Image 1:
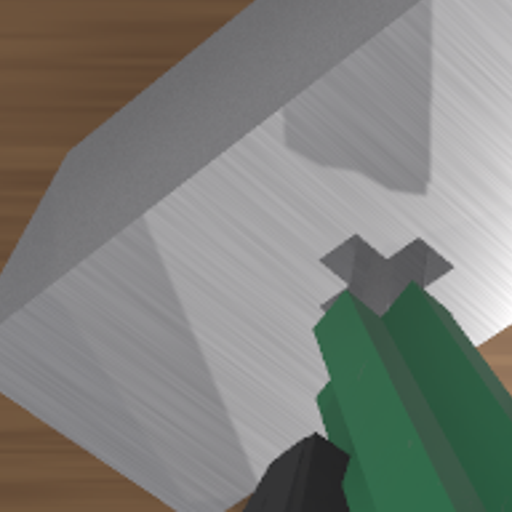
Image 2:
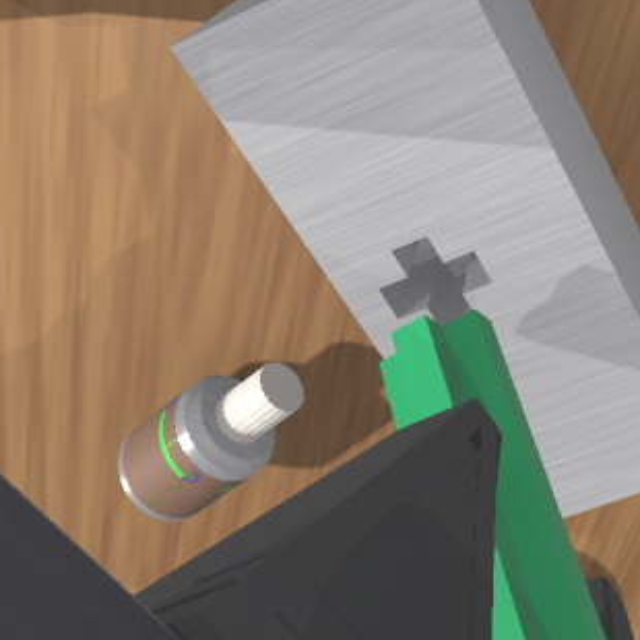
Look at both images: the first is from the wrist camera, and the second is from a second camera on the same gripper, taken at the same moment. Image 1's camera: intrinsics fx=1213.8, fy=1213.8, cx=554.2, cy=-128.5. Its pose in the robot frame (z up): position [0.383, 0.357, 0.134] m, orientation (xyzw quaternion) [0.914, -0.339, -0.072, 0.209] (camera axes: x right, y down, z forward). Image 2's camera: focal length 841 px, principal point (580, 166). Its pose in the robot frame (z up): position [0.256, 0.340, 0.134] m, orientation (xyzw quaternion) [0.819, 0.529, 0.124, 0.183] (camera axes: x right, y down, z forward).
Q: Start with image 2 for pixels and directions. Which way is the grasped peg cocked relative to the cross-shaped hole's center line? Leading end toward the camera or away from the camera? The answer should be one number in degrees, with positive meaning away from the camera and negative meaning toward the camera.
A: -19
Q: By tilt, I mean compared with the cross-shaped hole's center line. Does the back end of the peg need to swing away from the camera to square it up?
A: No
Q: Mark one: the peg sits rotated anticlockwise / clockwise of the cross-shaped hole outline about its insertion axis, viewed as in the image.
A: anticlockwise
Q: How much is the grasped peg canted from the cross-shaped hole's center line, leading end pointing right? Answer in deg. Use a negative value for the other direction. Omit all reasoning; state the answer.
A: -27
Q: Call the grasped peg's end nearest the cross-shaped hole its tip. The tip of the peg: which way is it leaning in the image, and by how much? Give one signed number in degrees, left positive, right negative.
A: 27°
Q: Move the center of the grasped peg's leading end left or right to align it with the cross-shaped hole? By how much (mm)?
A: 2 mm left
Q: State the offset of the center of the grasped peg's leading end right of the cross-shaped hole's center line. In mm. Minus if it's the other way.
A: 2
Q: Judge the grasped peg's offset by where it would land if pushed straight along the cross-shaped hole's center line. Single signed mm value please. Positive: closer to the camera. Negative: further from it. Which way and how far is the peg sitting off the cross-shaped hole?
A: -1
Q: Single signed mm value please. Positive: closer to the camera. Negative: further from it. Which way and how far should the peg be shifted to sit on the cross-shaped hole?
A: 1
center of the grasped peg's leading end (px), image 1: (382, 352)
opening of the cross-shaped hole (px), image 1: (386, 287)
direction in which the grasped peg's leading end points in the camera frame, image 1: [-0.30, 0.05, 0.95]
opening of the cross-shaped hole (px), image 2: (435, 285)
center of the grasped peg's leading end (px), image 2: (435, 341)
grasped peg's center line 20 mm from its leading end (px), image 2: (482, 490)
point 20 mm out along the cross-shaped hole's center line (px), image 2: (410, 381)
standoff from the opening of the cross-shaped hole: 11 mm
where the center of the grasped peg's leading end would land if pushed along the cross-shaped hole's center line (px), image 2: (446, 294)
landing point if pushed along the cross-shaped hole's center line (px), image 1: (394, 273)
